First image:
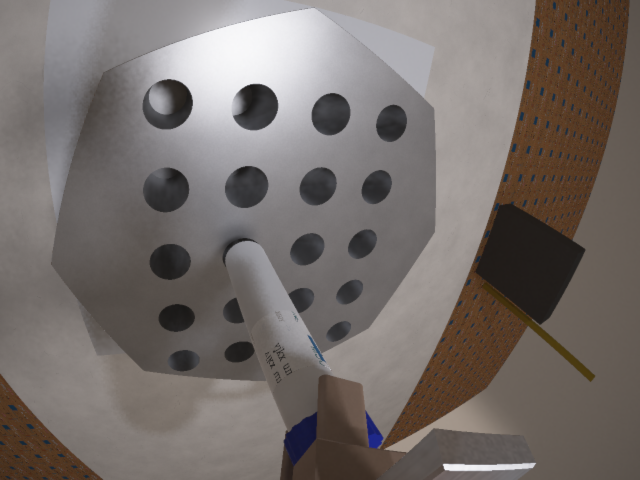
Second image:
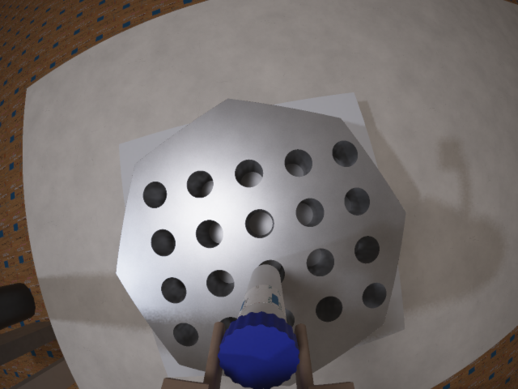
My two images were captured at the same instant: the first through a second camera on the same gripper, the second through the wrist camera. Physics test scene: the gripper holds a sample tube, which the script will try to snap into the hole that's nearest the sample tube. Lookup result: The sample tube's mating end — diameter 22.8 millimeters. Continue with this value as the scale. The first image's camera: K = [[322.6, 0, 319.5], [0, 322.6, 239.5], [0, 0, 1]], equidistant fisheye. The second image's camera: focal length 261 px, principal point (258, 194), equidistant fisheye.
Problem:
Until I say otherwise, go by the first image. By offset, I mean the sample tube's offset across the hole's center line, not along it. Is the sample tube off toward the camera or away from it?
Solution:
toward

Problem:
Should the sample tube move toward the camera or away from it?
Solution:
away

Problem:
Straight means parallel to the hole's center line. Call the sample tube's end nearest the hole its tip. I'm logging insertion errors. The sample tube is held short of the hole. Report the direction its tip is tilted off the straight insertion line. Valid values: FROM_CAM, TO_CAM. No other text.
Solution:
FROM_CAM
